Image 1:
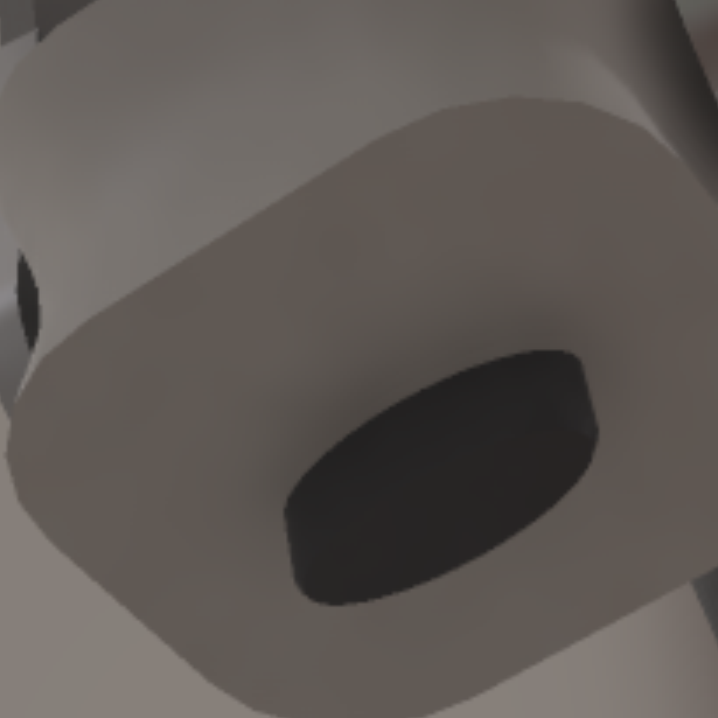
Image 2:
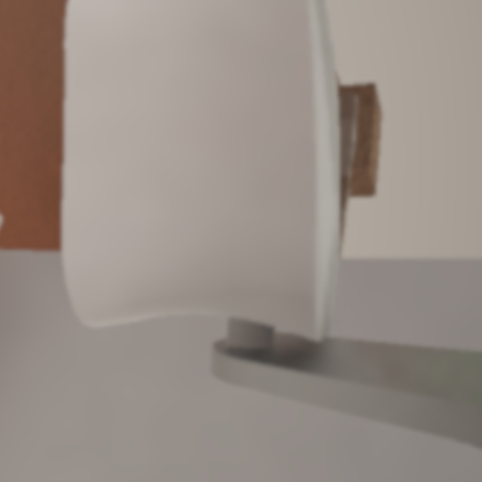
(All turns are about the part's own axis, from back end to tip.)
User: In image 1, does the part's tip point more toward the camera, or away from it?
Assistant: toward

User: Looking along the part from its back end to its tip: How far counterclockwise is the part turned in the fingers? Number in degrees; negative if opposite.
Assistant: -8
